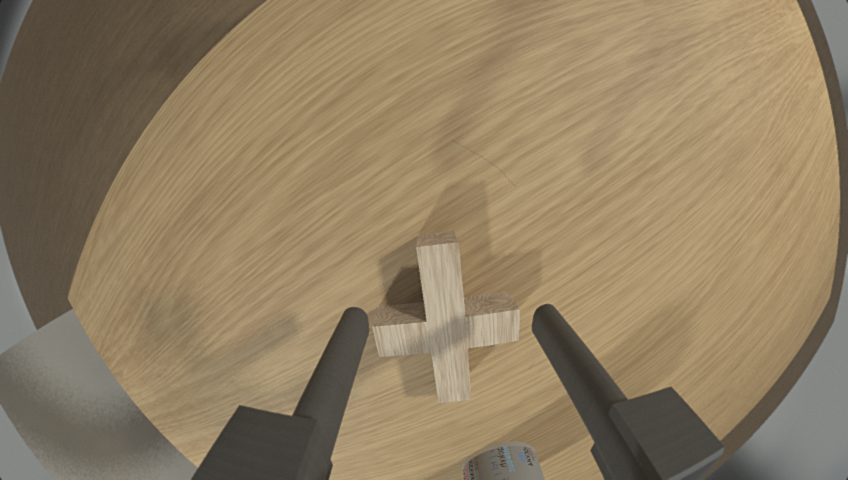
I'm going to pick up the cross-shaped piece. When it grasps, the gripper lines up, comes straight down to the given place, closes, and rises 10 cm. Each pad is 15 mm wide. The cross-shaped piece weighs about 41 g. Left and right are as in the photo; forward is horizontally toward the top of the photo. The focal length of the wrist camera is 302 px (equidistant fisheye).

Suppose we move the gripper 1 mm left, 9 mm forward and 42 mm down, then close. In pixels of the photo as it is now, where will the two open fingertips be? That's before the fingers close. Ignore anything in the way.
(380, 265) and (505, 264)

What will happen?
It's held firmly, and lifts cleanly.

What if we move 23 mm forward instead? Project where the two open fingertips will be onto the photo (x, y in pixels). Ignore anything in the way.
(365, 268) and (539, 266)
